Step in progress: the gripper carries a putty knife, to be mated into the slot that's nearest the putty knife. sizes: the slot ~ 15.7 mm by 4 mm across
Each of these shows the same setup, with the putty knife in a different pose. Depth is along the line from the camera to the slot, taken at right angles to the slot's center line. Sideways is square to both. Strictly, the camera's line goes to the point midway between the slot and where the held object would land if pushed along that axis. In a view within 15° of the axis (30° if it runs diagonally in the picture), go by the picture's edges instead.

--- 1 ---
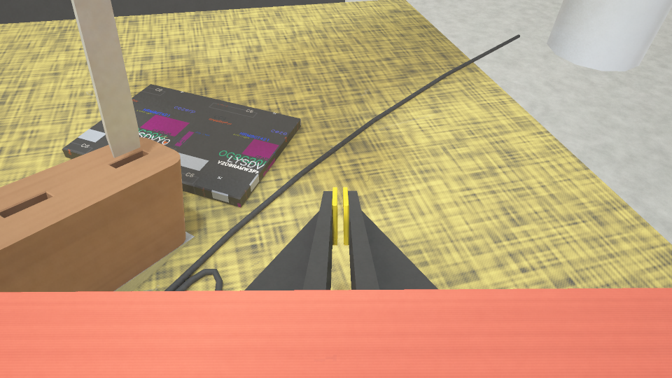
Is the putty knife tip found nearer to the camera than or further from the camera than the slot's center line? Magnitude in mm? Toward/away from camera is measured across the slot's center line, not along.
2.7 mm nearer

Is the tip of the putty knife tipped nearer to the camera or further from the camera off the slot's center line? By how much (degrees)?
7 deg nearer

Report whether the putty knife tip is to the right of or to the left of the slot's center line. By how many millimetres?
0.5 mm left

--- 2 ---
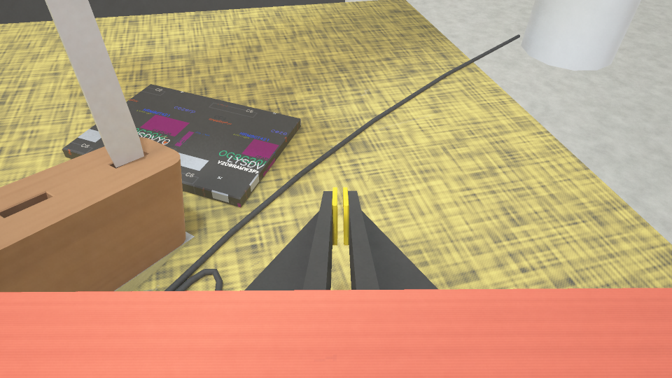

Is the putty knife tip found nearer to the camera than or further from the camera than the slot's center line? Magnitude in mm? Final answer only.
3.7 mm nearer

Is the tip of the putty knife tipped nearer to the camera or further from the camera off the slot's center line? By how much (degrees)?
16 deg nearer

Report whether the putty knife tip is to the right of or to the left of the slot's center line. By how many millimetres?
0.0 mm

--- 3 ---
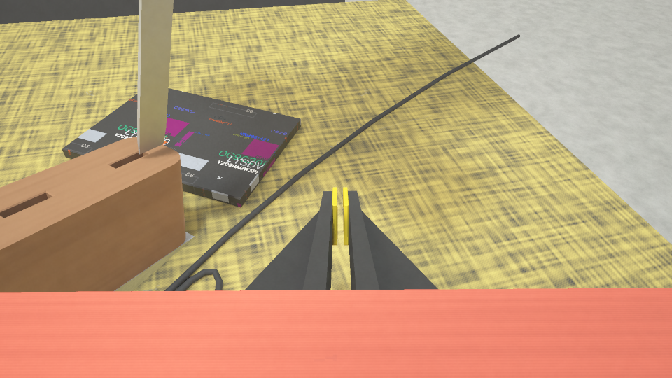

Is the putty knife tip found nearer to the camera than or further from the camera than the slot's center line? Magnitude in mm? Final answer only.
2.5 mm further

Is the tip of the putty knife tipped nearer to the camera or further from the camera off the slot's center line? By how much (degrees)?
8 deg further

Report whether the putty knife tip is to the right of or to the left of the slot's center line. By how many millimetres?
8.4 mm right

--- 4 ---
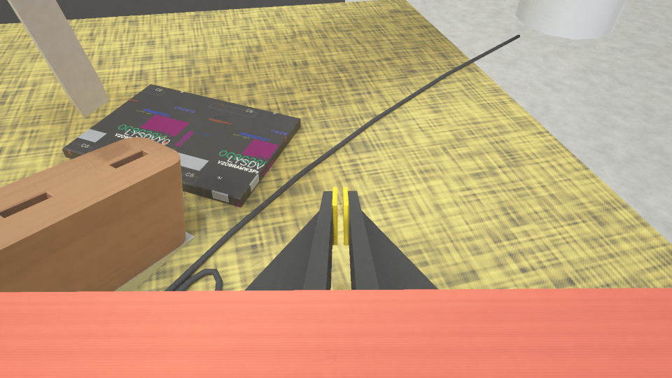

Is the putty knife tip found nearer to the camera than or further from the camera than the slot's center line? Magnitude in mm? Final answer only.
0.7 mm nearer

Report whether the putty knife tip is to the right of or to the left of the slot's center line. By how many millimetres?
8.5 mm left

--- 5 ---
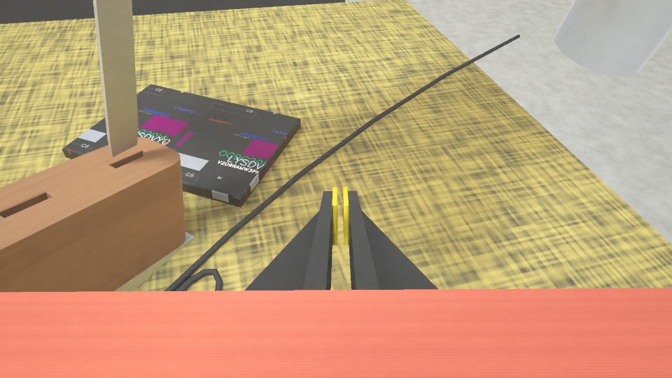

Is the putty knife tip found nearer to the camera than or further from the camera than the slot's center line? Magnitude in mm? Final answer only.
1.0 mm nearer

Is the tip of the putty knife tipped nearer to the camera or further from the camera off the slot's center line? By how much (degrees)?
9 deg further

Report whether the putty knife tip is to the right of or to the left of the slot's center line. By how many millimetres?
1.4 mm left

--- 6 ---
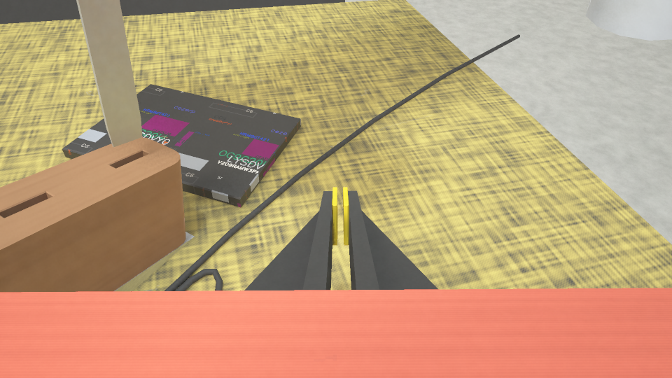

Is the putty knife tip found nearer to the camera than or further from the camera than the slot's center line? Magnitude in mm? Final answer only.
2.2 mm nearer

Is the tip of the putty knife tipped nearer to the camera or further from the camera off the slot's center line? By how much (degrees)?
1 deg further

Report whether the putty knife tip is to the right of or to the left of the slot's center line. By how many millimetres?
0.2 mm right

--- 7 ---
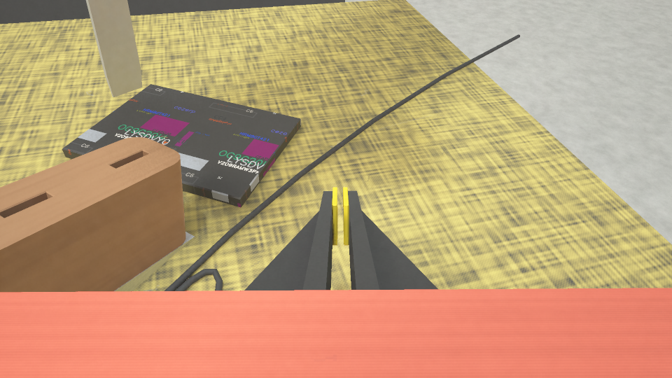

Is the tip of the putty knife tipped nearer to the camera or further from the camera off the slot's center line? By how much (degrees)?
3 deg further

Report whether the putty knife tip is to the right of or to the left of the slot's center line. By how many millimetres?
2.5 mm right

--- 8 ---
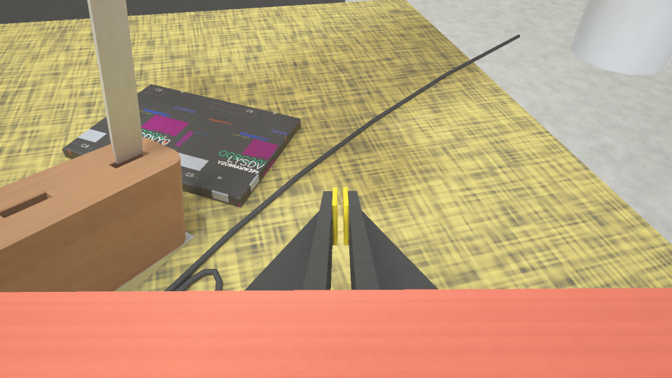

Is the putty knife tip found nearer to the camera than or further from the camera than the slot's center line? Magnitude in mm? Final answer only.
0.0 mm

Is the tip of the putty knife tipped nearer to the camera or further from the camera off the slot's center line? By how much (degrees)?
0 deg

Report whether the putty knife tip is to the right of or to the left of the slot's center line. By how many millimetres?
0.0 mm
